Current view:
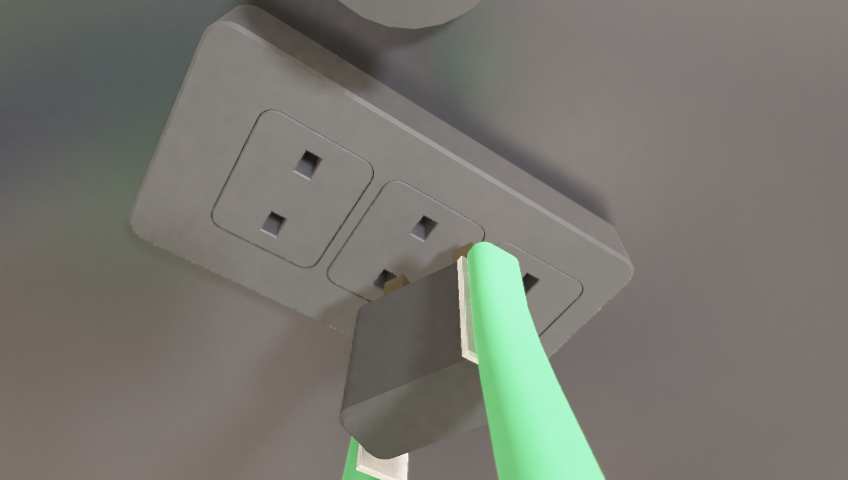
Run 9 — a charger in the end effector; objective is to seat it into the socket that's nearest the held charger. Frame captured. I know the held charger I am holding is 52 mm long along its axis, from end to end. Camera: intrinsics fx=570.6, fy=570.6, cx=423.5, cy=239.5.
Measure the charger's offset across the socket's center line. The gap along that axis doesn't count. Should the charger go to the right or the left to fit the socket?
It should go to the left.
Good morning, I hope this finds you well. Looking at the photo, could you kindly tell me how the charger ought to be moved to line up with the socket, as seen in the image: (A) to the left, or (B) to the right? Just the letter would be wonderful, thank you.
A
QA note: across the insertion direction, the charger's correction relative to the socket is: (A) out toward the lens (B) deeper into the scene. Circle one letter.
B
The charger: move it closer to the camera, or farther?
Farther
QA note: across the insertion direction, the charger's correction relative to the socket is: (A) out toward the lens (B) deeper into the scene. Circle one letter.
B
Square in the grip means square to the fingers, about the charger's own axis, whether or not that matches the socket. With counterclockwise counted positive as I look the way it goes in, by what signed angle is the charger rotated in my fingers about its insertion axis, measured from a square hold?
-27.2°
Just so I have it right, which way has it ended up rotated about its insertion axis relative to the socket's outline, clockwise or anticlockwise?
Clockwise
